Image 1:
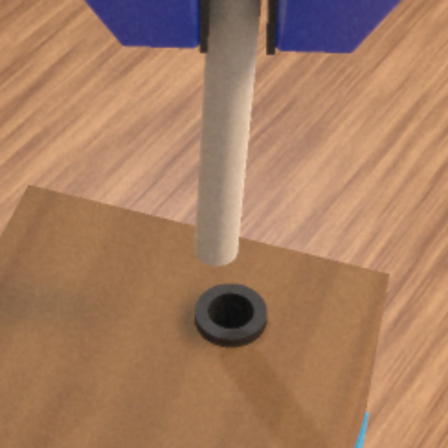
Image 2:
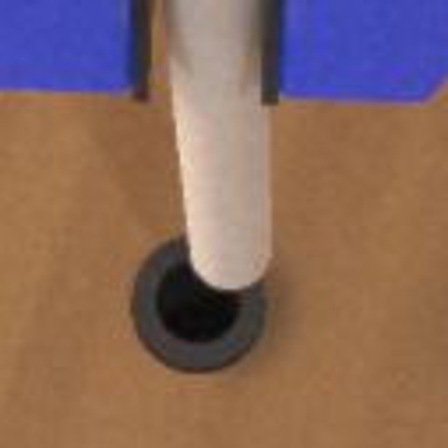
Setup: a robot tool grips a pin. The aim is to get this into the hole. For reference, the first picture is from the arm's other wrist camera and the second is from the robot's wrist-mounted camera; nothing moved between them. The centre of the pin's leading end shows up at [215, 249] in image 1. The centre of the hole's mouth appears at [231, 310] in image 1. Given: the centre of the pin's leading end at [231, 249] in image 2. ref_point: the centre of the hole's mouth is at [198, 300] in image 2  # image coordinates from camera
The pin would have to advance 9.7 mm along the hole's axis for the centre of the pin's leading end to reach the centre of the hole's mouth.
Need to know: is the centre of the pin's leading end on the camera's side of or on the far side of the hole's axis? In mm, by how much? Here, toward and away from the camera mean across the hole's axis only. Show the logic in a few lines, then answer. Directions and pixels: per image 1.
Image 1: tip at [215, 249], hole at [231, 310]
Image 2: tip at [231, 249], hole at [198, 300]
Let g be the gap along the axis, d the offset away from image 1's camera, and s the offset to the right in image 1
s ≈ -1.7 mm
In image 1 it looks 6.2 mm out along the axis: 0.65 g + 0.76 d + 0.01 s = 6.2
In image 2 it looks 2.8 mm out along the axis: 0.28 g - 0.96 d - 0.01 s = 2.8
Solving: g = 9.7 mm, d = -0.1 mm
So: 0.1 mm to the camera's side
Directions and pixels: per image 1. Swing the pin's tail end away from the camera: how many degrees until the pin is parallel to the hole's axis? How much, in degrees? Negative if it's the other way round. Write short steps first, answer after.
If it were straight, the pin would be seen about 43° from end-on
It's seen about 41° from end-on
Its tail end leans 43 - 41 = 2° towards the camera, so its tip points away from the camera
So: 2
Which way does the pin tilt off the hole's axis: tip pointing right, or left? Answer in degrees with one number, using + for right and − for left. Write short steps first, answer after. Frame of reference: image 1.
Tip at [215, 249]
30 mm back along its center line: [234, 11]
If it were straight, that would be at [219, 5]
The difference has a component of 15.1 px right
At about 11.77 px/mm, that's 15.1 / 11.77 = 1.3 mm
Its tail end leans asin(1.3 / 30) = 2° that way, so its tip points left
So: -2
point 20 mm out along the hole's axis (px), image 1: [234, 176]
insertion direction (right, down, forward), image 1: [-0.03, 0.52, 0.86]
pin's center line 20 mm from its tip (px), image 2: [221, 109]
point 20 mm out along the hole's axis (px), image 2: [201, 187]
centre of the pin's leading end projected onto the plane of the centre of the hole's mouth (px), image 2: [227, 300]
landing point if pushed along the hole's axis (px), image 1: [215, 311]
